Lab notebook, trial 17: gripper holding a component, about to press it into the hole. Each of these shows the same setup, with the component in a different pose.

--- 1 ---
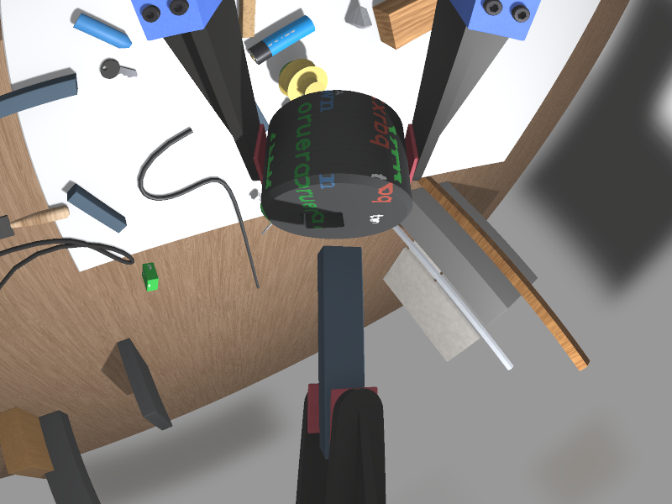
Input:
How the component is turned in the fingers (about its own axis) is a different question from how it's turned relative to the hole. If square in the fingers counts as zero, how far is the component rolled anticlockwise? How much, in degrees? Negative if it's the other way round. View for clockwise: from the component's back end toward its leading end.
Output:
+17

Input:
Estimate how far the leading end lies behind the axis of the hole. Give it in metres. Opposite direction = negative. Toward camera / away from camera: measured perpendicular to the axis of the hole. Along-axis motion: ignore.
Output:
+0.003

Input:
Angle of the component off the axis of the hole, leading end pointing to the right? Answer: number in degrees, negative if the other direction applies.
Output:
0

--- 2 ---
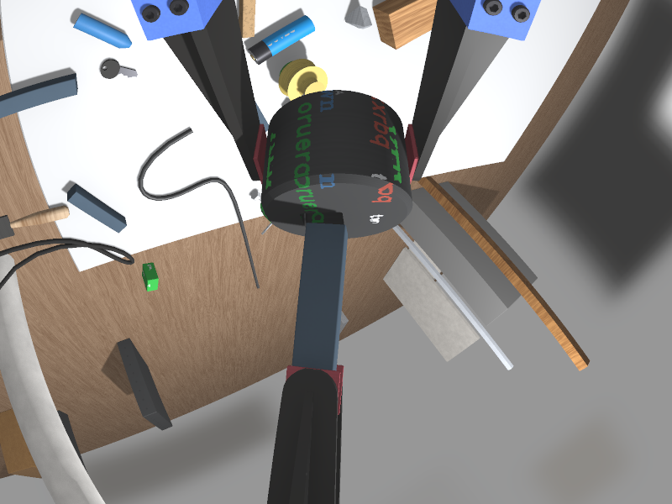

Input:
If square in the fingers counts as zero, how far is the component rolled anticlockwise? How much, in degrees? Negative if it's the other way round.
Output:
0

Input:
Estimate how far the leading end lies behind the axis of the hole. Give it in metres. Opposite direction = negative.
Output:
0.000

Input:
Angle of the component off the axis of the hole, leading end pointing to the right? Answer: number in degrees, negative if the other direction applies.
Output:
+5

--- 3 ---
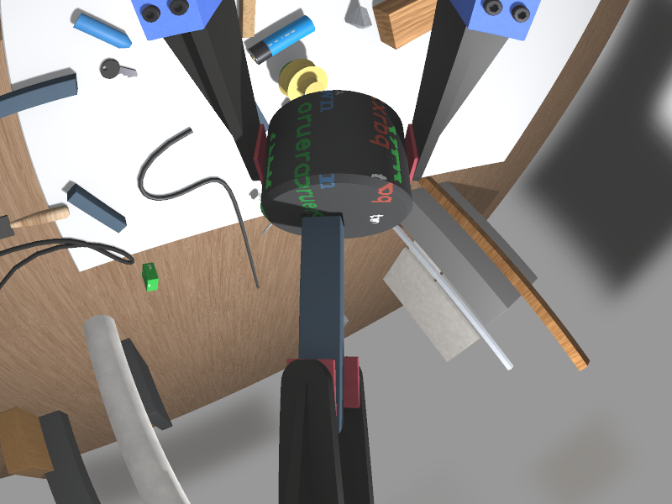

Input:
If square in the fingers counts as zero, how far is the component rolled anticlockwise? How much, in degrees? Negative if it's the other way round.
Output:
-20

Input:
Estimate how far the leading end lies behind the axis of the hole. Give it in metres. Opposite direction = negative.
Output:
+0.002

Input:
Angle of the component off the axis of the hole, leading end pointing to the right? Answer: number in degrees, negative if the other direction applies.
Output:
+1

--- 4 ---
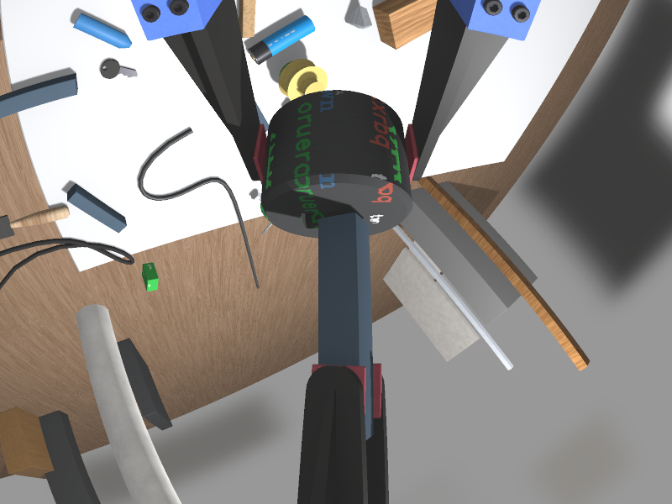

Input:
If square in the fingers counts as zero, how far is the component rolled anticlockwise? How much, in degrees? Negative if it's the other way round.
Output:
0

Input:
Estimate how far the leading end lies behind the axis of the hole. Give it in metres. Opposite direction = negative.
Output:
-0.005

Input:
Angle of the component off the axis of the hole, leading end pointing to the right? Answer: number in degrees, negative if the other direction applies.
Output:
0

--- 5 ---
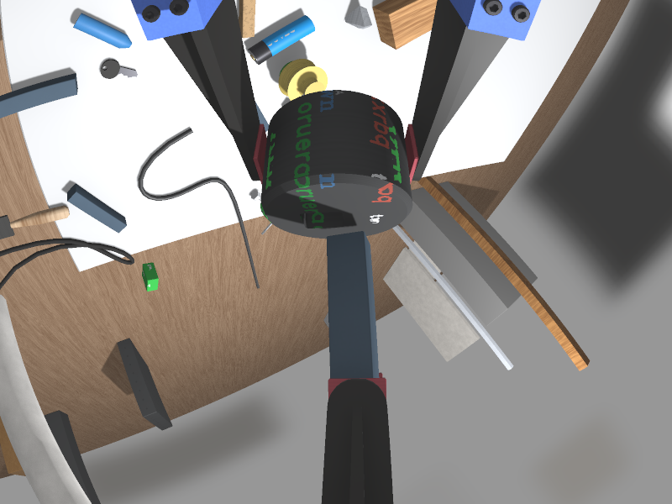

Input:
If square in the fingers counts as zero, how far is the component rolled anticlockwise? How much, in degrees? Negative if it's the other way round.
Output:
+11

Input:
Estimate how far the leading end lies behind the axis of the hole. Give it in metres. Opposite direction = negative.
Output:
+0.005

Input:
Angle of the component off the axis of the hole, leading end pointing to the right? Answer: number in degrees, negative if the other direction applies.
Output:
-1

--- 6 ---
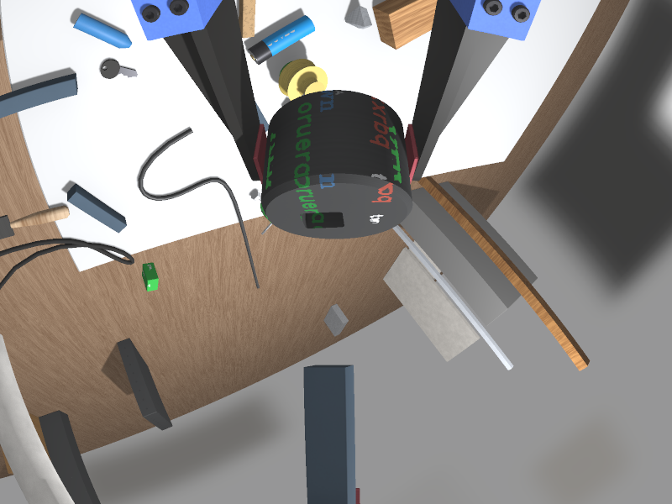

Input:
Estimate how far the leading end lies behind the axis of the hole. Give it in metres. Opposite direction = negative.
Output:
-0.001

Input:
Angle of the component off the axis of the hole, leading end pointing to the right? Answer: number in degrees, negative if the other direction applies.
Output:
-1
